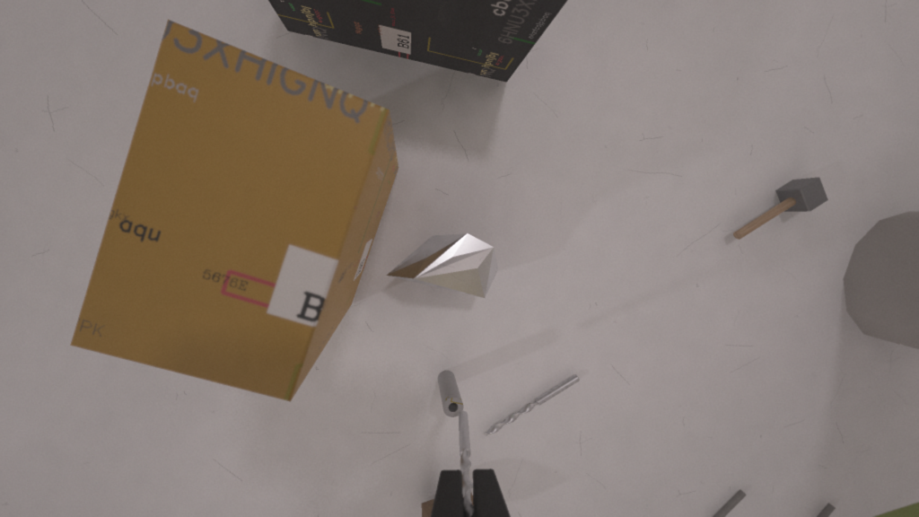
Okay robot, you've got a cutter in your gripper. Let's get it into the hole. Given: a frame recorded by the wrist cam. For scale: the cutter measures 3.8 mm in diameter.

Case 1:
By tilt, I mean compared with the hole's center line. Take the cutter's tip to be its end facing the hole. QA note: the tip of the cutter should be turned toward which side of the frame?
Left

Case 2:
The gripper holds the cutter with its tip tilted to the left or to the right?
The tip is tilted to the right.

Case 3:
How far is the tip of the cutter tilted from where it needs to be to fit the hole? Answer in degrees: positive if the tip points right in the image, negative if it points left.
+7°

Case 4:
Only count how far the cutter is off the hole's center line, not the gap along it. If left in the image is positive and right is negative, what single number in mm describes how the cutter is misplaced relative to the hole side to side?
-3 mm

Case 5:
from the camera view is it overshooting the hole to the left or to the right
to the right

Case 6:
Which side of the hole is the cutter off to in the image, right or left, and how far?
Right, 3 mm
